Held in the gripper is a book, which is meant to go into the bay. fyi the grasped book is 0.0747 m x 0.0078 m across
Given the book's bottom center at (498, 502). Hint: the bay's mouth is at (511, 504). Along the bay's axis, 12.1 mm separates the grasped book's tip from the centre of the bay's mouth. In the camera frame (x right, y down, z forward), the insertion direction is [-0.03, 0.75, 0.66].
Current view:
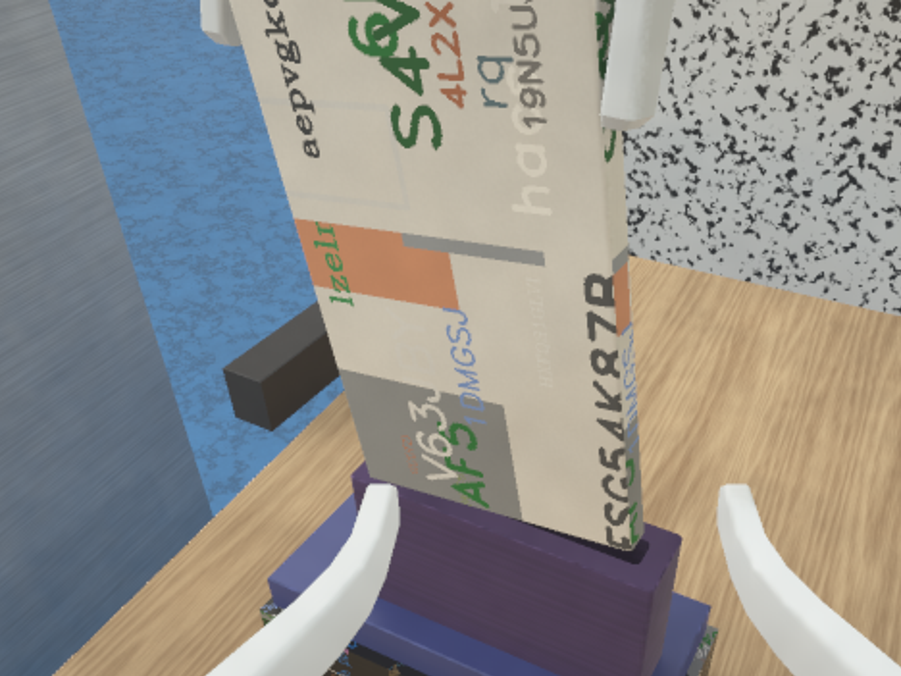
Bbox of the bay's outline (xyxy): [381, 450, 652, 566]
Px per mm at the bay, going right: 3.8
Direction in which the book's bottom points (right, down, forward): [0.10, 0.79, 0.61]
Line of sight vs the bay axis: 46°
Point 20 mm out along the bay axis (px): (511, 446)
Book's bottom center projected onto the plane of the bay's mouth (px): (499, 537)

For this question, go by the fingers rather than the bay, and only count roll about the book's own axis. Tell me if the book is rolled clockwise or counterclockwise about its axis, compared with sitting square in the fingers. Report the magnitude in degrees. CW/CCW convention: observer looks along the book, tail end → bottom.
0°

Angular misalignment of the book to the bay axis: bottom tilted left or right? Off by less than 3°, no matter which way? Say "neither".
Right

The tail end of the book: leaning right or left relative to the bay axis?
Left

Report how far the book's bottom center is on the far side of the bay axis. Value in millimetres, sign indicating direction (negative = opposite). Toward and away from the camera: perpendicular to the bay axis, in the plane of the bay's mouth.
-11.7

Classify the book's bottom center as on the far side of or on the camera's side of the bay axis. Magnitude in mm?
Camera's side, 11.7 mm

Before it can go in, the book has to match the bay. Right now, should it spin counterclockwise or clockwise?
counterclockwise

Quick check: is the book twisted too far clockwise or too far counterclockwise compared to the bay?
clockwise

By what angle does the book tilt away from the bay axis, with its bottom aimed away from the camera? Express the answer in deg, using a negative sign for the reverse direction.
-4

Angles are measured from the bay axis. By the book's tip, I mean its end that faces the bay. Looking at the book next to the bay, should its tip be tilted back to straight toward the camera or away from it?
Its tip should be tilted back away from the camera.
